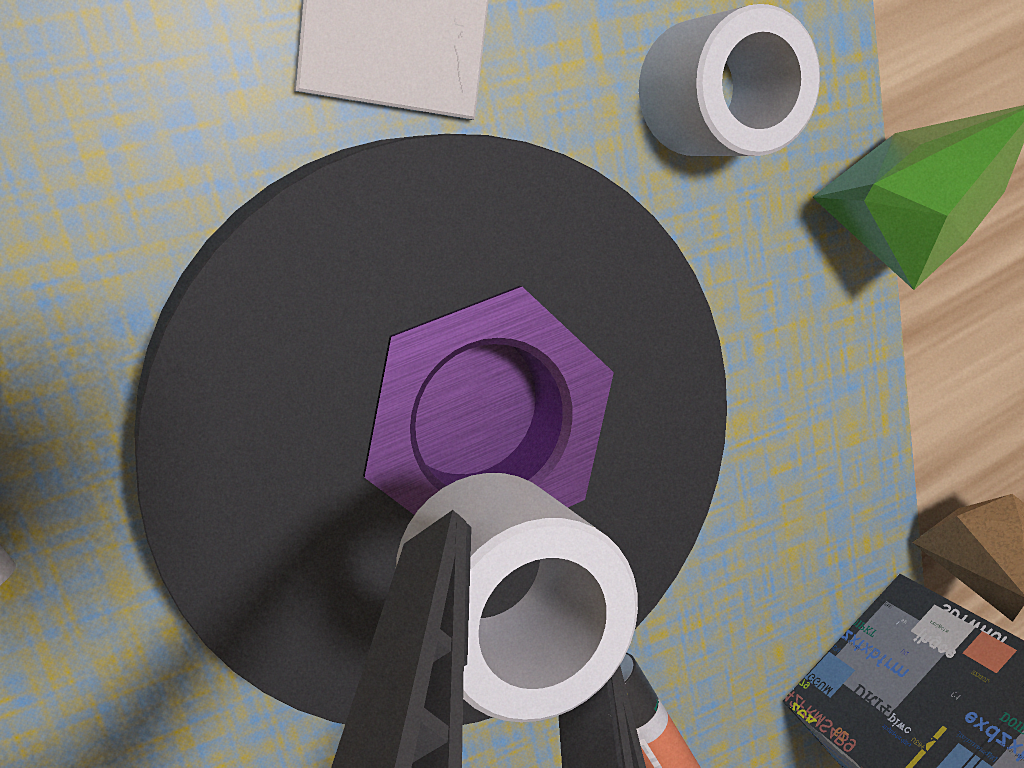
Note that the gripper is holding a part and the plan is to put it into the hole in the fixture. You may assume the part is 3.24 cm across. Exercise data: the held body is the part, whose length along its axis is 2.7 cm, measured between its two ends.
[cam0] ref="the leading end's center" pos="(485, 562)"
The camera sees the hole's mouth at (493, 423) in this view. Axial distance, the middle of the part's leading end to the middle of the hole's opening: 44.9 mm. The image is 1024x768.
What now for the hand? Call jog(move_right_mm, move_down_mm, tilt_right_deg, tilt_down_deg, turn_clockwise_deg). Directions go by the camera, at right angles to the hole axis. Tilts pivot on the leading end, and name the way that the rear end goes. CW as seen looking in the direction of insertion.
jog(17.8, -12.1, 1, 2, 0)

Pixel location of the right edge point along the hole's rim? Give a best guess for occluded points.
(565, 415)

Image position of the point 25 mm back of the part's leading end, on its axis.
(538, 617)

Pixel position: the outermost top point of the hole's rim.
(493, 345)

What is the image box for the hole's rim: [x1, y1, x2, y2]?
[417, 345, 565, 498]

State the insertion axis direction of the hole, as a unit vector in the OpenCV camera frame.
[-0.35, -0.21, 0.91]

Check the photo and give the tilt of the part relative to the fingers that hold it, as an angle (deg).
28°

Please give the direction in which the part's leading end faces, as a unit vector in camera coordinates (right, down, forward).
[-0.34, -0.17, 0.92]

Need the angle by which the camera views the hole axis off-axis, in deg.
25°

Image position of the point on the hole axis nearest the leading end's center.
(579, 485)

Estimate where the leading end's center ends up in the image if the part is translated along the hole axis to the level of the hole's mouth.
(416, 484)
